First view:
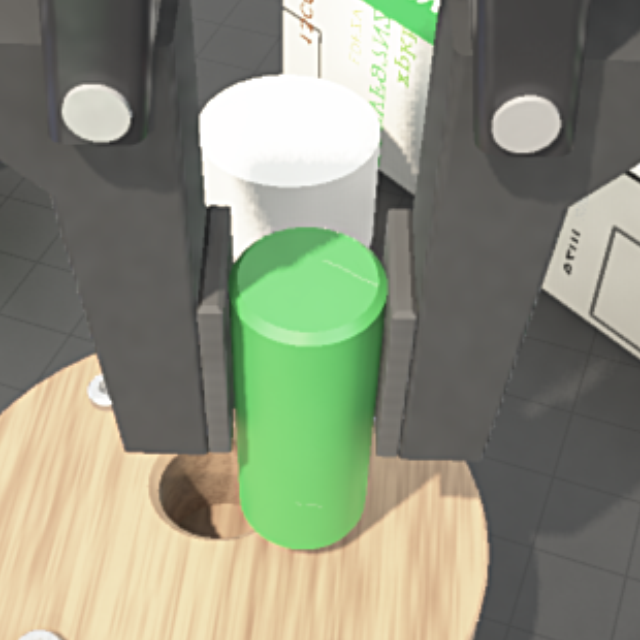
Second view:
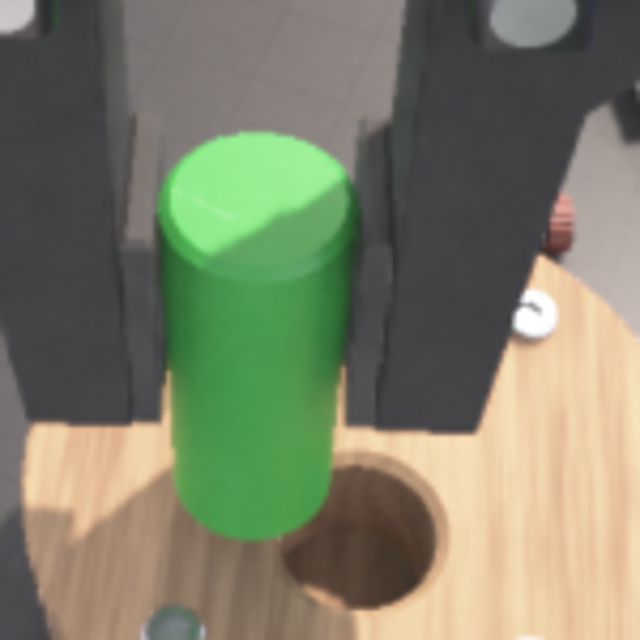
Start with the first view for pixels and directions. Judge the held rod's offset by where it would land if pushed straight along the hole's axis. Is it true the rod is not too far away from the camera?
Yes

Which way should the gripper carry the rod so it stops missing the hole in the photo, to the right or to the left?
It should carry it to the left.

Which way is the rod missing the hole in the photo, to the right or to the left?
It's missing it to the right.

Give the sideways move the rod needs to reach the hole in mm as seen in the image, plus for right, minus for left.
-10 mm

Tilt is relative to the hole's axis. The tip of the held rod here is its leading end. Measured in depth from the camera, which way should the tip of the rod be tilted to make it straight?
Toward the camera
